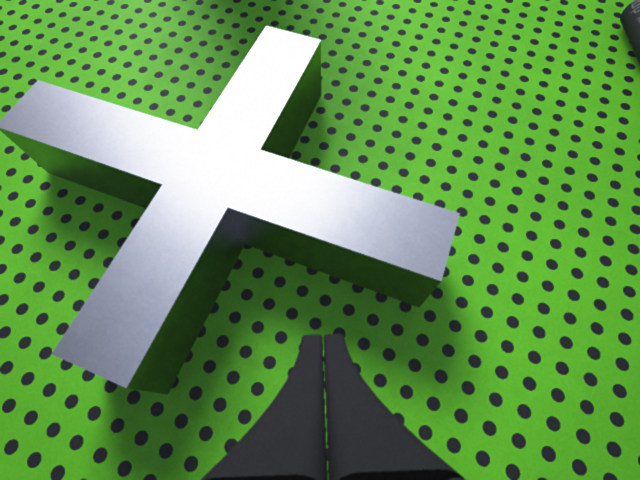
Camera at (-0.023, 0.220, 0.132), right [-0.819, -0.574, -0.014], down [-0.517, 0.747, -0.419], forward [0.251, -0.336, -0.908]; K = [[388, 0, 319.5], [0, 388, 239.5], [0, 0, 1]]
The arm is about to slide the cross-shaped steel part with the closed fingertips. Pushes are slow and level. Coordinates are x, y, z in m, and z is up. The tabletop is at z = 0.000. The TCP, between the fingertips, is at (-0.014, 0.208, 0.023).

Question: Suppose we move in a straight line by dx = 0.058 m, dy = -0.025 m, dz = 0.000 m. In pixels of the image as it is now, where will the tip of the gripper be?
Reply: (223, 189)

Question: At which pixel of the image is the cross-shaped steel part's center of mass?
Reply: (222, 190)

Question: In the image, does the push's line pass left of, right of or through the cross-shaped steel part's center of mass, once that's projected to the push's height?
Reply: Through it

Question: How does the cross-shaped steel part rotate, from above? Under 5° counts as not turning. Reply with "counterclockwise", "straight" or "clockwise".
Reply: straight
